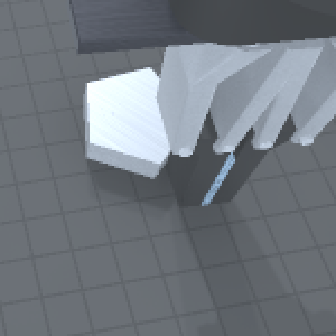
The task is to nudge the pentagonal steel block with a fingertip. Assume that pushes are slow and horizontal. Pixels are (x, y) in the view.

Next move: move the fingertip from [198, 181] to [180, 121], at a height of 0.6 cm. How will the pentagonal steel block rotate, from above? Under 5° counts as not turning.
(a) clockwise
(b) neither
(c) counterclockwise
c
